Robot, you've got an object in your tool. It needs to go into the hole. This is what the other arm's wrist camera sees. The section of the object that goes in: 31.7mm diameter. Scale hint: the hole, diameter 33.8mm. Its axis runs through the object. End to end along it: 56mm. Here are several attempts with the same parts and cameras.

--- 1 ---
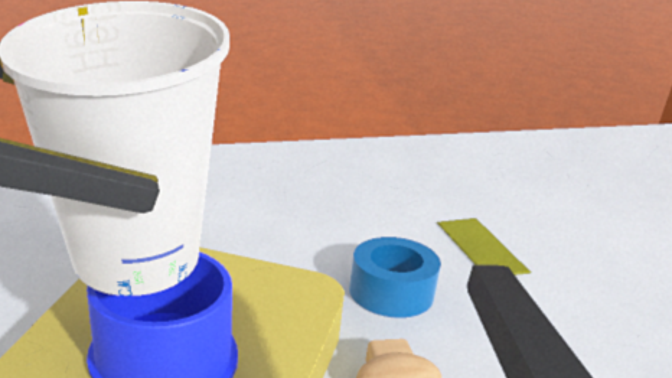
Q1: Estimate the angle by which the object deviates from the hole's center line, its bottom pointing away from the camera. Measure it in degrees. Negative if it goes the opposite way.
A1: 4

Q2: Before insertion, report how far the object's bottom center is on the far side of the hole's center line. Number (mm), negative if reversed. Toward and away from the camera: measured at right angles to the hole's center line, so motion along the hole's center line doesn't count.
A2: -1.4

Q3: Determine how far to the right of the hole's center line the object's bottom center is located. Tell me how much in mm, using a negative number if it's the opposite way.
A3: -5.8

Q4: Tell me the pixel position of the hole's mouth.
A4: [159, 282]

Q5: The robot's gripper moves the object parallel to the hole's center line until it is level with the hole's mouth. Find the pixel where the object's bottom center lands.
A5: [137, 287]

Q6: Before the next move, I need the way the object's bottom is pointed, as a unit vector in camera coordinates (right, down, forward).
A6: [0.03, 0.79, 0.61]

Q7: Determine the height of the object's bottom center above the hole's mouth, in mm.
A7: 9.7

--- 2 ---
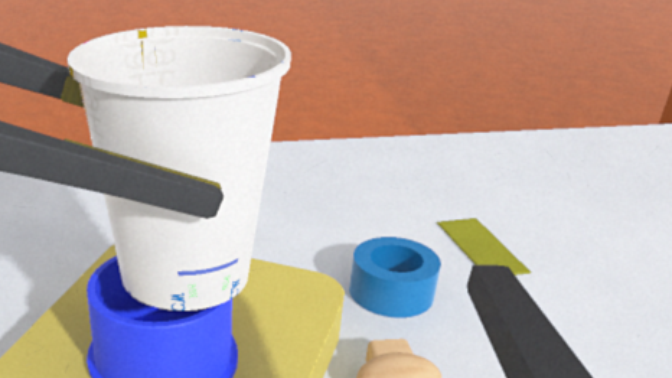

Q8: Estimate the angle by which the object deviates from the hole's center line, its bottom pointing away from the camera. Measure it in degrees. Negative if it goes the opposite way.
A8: -2

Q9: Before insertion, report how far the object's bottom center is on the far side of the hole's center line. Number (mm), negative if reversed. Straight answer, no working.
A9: -4.2

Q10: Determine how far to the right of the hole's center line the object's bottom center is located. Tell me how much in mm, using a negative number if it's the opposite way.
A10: 6.6

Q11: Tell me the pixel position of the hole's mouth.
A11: [159, 282]

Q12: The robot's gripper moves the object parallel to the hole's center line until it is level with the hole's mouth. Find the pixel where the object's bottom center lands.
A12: [185, 291]

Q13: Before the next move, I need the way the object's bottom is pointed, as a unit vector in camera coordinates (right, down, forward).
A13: [0.02, 0.85, 0.52]

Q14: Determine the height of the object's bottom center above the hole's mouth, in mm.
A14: 5.2

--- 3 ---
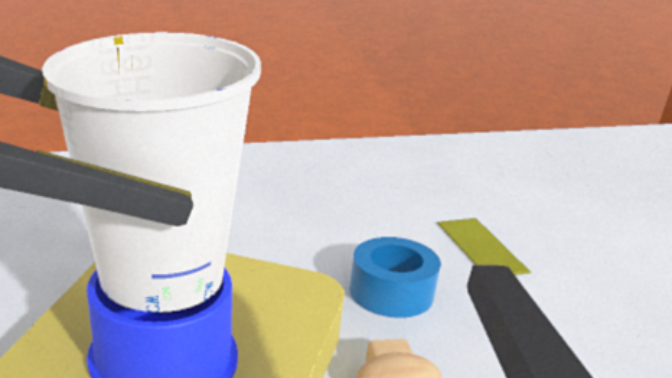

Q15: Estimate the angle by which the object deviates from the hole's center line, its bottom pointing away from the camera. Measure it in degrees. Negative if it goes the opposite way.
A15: 0

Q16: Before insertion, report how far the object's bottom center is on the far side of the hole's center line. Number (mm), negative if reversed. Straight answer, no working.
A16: -0.1

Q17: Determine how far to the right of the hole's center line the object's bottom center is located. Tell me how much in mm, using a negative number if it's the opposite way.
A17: 0.5

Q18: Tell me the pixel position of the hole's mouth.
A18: [159, 282]

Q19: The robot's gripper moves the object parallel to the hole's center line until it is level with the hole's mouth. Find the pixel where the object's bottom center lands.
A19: [161, 283]

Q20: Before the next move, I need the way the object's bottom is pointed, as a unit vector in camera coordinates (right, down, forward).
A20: [0.02, 0.84, 0.55]

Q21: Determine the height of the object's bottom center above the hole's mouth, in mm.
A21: 2.4

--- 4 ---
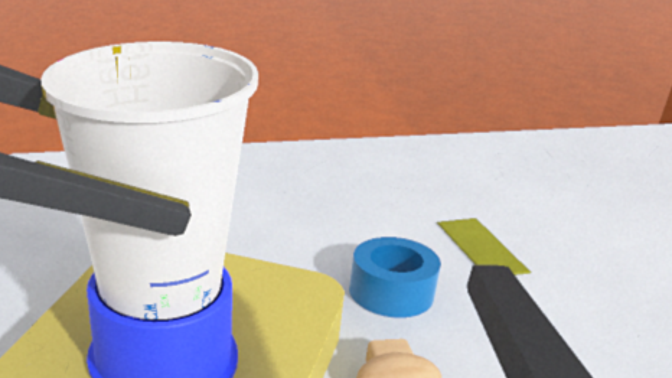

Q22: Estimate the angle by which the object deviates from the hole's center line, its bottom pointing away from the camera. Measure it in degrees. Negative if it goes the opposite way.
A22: 0

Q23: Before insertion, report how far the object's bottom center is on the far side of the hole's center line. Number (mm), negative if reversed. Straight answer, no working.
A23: 0.0

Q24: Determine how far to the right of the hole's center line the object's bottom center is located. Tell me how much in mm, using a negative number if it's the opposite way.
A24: 0.0

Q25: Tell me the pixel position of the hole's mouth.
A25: [159, 282]

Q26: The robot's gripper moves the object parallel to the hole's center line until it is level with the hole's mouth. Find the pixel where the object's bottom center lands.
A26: [159, 282]

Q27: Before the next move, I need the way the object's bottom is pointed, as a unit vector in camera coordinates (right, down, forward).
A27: [0.02, 0.84, 0.55]

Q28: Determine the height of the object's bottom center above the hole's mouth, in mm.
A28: 0.2

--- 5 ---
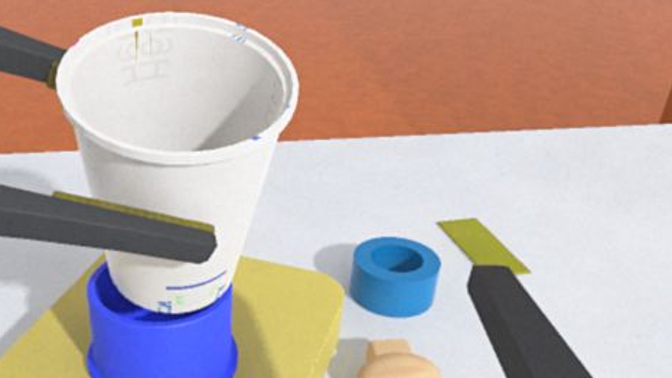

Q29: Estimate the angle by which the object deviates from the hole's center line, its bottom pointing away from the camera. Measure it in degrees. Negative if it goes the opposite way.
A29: 16

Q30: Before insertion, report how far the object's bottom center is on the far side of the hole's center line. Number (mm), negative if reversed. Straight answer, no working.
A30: -2.1

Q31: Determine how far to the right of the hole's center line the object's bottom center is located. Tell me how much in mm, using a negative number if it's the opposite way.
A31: 3.4

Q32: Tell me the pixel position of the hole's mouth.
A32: [159, 282]

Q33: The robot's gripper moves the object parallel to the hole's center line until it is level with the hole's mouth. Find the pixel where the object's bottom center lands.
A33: [172, 287]

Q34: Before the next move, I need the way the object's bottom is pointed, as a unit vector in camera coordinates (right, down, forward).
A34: [-0.04, 0.65, 0.76]

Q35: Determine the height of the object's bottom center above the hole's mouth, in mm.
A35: 7.4

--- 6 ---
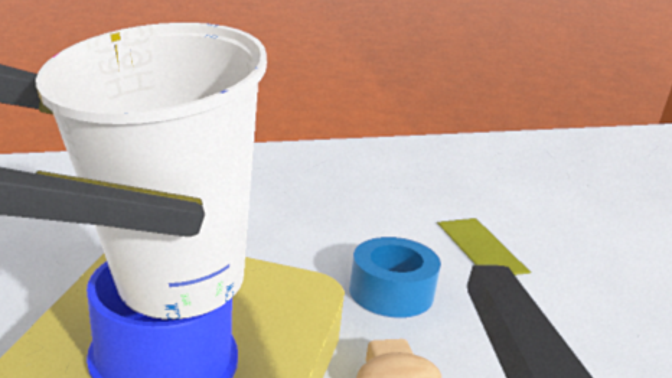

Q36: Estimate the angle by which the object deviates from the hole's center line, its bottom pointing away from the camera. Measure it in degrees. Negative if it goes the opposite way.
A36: 3

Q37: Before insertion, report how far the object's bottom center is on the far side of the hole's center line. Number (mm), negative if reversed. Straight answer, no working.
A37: -5.9

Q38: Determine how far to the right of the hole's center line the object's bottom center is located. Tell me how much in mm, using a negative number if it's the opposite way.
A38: 5.4

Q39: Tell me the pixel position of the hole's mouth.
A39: [159, 282]

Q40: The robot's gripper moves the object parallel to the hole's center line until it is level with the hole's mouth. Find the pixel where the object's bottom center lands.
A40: [180, 295]

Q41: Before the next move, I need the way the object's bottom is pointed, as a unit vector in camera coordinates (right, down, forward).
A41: [0.10, 0.79, 0.60]

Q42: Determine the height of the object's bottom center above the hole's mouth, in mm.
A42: 5.6

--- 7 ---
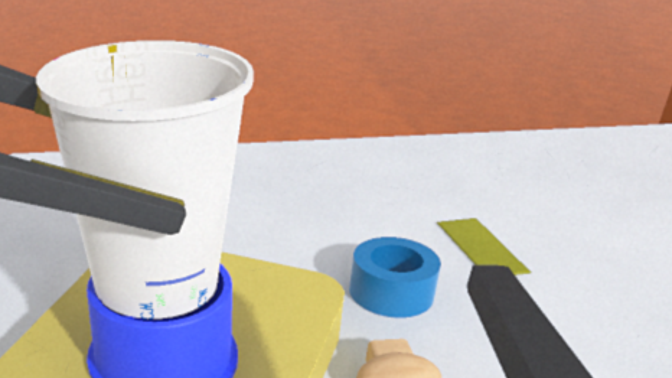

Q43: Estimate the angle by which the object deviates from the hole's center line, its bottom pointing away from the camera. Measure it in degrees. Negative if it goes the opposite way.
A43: 0

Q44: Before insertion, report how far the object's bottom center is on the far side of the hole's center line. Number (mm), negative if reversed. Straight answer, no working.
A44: -0.1

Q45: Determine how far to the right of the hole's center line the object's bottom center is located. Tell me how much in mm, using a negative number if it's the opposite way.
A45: -1.0

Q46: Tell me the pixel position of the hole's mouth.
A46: [159, 282]

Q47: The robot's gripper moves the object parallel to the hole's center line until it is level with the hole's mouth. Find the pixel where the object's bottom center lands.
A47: [155, 283]

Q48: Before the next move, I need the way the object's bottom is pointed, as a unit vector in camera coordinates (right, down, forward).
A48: [0.02, 0.84, 0.55]

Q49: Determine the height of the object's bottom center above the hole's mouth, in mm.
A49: 0.5

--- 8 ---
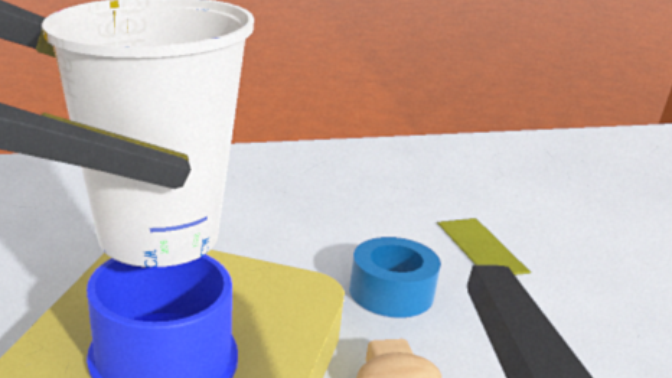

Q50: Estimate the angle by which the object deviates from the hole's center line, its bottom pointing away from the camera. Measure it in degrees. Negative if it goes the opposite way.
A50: -2

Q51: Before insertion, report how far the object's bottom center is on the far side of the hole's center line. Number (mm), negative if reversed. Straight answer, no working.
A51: 9.2

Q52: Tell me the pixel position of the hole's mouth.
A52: [159, 282]

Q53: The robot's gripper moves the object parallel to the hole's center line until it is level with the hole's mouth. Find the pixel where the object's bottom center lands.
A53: [159, 264]

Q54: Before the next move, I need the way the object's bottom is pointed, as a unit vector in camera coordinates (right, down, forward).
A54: [0.02, 0.85, 0.53]

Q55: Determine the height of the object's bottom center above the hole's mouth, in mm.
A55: 9.1
